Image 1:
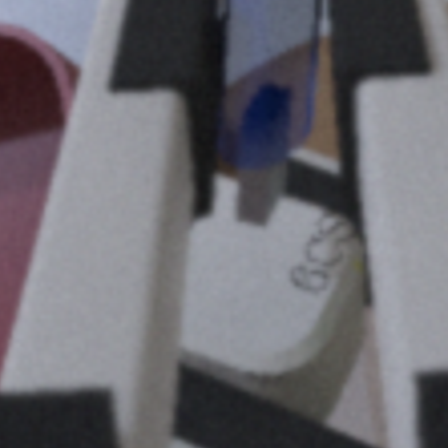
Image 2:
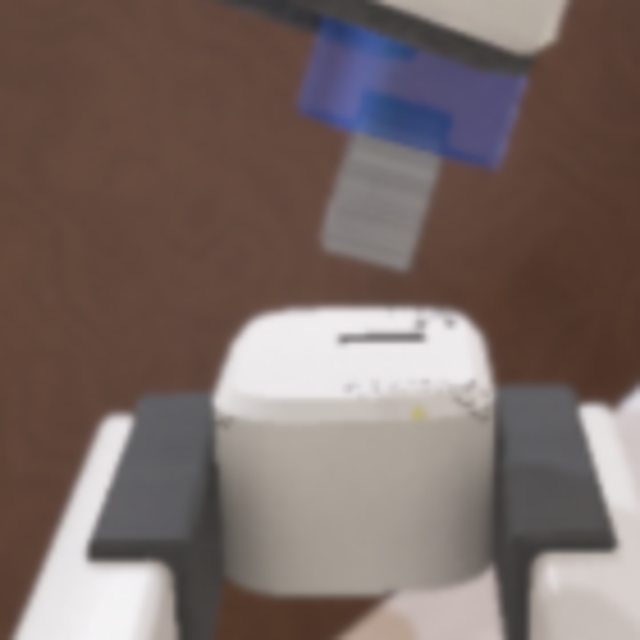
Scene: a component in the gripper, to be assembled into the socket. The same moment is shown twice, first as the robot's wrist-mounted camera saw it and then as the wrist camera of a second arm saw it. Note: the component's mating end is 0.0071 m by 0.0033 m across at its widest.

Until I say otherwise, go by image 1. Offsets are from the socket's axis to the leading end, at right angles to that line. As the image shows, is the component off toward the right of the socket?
Yes

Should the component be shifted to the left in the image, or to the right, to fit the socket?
It should be shifted to the left.

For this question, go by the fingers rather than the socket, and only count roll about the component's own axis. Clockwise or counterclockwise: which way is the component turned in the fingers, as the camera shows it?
clockwise

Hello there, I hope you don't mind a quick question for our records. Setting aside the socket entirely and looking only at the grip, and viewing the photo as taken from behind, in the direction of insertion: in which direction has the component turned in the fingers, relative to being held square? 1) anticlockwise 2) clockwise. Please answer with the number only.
2

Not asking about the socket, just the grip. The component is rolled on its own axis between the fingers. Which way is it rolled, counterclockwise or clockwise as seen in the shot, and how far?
Clockwise, 17°

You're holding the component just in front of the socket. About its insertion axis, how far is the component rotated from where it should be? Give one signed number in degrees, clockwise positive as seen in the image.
-8°

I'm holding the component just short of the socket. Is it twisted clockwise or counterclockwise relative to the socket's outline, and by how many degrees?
Counterclockwise, 8 degrees.

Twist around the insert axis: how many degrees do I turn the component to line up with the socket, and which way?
8°, clockwise

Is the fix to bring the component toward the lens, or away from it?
Away from the lens, 7.4 mm.

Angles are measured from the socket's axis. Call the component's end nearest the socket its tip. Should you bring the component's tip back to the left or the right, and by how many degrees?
The right, 9°

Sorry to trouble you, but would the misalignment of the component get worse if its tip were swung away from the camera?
No
